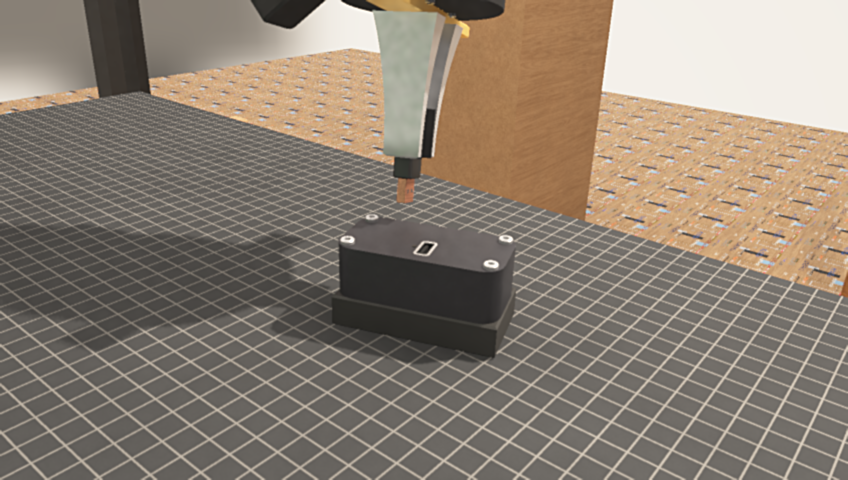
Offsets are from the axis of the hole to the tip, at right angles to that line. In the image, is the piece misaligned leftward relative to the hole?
Yes

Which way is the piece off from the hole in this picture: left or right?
left

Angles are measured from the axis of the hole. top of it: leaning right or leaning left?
right

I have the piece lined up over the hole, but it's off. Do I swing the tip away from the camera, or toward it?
Away from the camera.

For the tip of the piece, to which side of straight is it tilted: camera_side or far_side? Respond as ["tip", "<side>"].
["tip", "camera_side"]

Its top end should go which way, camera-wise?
Toward the camera.

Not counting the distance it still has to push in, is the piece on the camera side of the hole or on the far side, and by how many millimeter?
On the far side, 33.2 mm.

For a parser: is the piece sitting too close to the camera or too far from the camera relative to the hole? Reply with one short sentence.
It is too far from the camera.

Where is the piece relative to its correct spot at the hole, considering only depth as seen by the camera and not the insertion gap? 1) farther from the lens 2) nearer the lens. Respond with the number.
1
